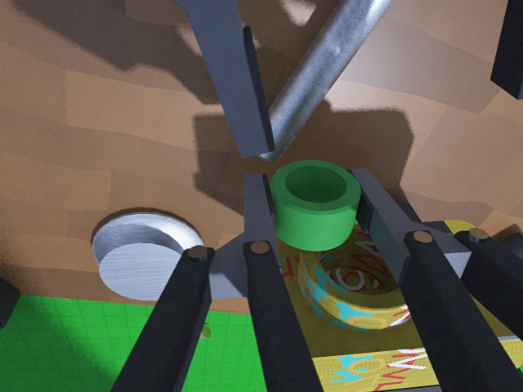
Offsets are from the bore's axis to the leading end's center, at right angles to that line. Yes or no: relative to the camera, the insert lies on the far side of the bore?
Yes

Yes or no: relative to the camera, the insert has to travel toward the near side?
Yes

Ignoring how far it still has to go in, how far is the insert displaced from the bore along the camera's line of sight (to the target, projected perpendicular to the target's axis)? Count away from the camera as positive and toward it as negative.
+4.4 mm

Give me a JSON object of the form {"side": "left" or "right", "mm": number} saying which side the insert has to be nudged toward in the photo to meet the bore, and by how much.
{"side": "right", "mm": 19.6}

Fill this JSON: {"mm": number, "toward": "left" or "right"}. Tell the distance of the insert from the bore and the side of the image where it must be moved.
{"mm": 19.6, "toward": "right"}

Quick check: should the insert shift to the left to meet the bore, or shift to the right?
It should shift to the right.
